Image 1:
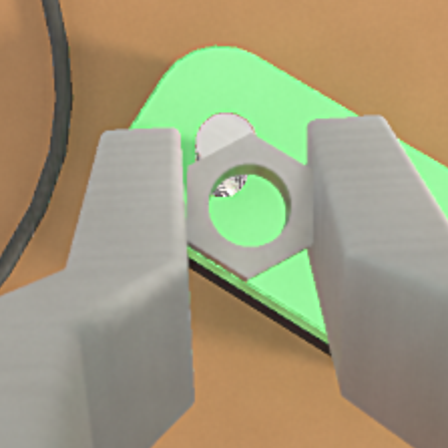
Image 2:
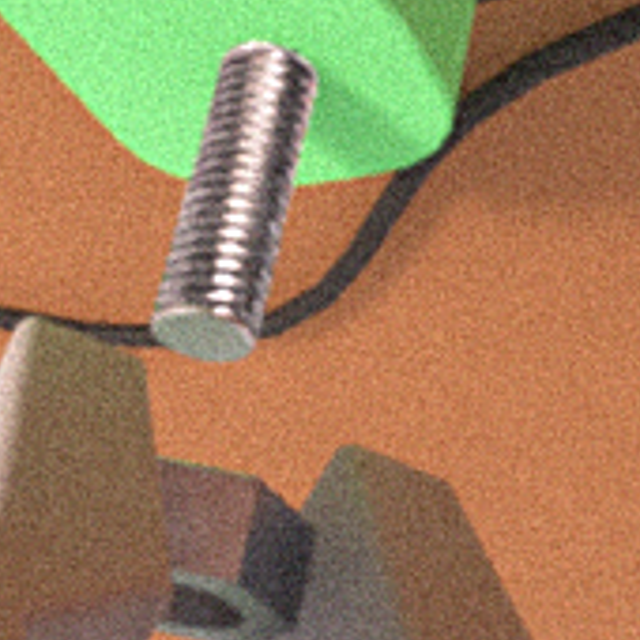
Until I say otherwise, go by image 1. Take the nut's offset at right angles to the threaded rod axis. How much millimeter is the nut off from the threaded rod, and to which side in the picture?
1.5 mm to the right
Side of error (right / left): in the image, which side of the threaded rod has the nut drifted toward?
Right
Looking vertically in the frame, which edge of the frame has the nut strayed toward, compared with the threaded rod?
The bottom edge
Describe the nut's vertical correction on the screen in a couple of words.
Move it up
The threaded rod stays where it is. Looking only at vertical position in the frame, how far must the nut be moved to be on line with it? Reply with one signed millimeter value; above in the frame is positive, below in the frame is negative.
+11.0 mm
